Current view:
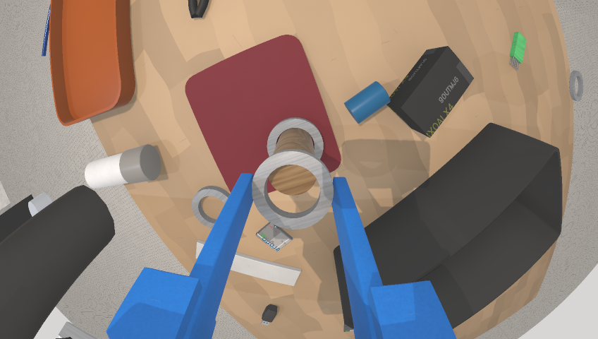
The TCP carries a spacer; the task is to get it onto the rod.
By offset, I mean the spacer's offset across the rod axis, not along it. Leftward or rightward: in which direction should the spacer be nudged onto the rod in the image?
Leftward

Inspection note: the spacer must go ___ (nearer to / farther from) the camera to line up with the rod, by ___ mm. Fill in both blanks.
Nearer to, 7 mm

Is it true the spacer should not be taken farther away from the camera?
Yes

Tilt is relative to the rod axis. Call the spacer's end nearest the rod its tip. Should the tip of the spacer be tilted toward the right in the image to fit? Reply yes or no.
no

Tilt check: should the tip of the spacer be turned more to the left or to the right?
left

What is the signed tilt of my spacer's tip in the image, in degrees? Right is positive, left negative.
4.6°

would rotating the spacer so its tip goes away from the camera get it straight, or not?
no

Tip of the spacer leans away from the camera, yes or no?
Yes

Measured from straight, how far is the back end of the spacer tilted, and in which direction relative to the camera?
7.1°, toward the camera
